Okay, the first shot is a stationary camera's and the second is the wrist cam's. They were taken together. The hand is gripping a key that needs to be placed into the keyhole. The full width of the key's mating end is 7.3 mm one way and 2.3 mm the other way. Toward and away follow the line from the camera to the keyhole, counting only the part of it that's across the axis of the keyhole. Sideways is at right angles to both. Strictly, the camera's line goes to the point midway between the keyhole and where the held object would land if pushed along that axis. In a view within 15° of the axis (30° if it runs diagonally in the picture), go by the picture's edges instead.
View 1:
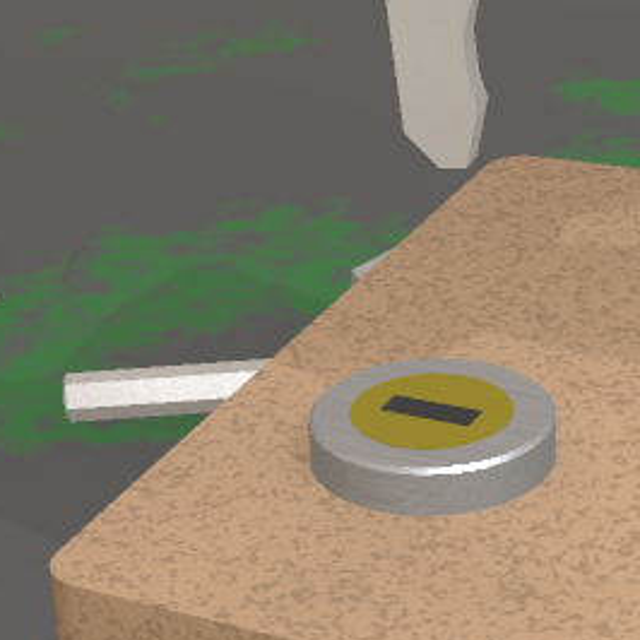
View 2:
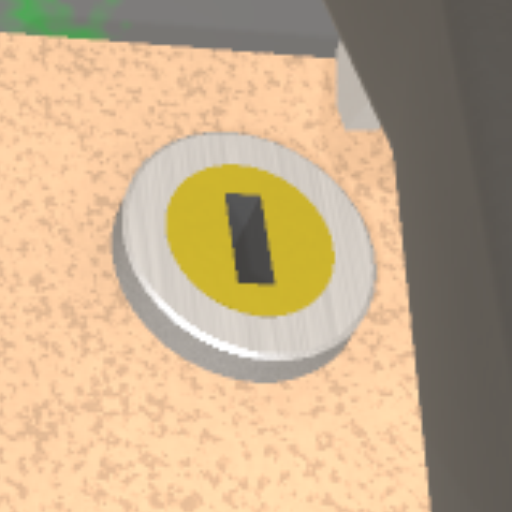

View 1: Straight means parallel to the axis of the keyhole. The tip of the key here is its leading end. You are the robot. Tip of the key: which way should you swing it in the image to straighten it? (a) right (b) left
b
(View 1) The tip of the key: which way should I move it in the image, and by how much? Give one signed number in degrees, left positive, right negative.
6°
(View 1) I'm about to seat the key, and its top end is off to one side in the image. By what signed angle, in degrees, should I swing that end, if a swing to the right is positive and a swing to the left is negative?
6°
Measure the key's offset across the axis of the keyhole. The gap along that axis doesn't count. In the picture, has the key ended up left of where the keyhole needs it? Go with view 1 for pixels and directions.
No
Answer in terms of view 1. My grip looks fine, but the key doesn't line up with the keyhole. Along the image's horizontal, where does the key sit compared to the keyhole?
To the right of it.
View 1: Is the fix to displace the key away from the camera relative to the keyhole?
No
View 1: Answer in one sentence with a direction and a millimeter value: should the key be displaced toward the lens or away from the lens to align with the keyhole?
It should be displaced 0.7 mm toward the lens.
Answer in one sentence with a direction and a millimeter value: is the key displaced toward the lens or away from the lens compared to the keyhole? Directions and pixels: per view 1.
It is displaced 0.7 mm away from the lens.
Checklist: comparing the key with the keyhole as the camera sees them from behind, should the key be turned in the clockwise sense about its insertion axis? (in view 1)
Yes
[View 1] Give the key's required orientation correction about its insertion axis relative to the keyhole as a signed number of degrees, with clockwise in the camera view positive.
4°
